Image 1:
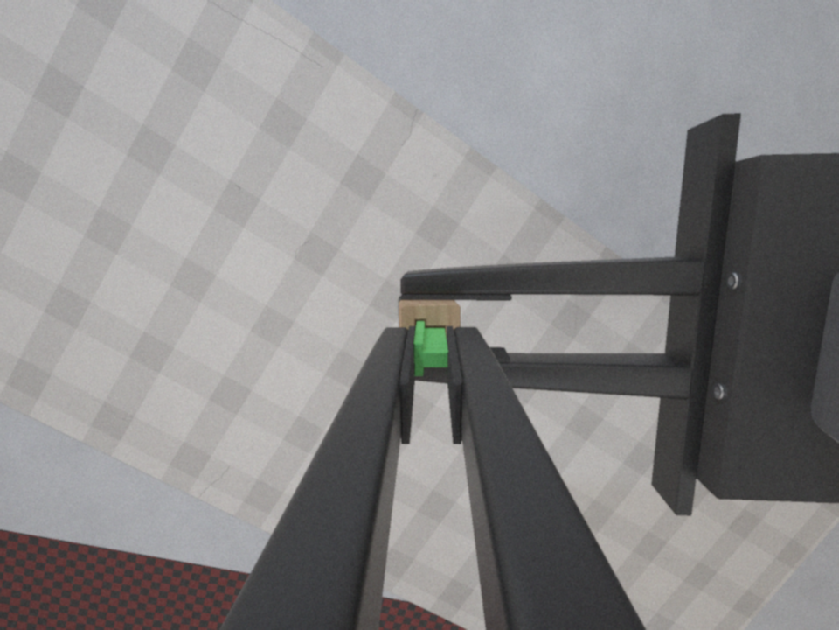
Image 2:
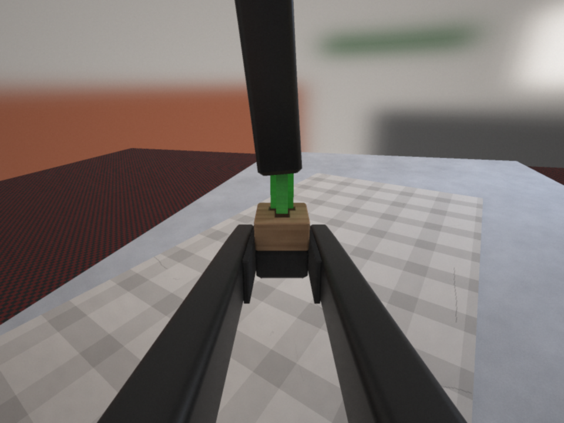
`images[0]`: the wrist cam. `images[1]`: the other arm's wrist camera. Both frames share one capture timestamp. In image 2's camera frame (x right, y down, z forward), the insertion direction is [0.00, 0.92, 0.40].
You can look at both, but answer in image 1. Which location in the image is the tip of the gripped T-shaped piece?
(430, 334)
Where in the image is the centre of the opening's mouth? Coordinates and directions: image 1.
(430, 334)
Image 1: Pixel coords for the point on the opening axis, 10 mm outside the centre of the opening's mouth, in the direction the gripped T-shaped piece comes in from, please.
(434, 342)
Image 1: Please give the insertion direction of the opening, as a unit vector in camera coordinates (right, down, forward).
[-0.08, -0.18, 0.98]
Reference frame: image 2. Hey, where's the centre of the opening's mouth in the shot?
(281, 211)
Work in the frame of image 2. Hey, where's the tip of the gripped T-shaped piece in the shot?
(282, 210)
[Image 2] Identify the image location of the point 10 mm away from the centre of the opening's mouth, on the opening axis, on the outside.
(281, 186)
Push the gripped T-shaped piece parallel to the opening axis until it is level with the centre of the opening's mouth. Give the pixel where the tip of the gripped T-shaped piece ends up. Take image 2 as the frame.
(282, 211)
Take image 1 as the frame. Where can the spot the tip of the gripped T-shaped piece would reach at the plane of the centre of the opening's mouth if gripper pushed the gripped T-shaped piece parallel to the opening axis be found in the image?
(430, 334)
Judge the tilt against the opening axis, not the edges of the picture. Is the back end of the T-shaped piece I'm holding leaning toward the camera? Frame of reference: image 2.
No.
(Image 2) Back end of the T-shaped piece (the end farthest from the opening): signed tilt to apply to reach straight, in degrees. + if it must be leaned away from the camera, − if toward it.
-6°
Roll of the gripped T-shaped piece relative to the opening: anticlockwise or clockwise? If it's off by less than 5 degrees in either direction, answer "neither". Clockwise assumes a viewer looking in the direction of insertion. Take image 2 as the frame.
neither
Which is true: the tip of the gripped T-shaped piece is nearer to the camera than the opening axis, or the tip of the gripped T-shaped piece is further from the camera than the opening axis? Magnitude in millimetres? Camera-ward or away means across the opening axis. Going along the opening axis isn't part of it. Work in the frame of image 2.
0.0 mm
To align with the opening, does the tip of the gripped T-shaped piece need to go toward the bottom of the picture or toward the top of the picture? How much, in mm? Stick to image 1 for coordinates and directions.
0.0 mm
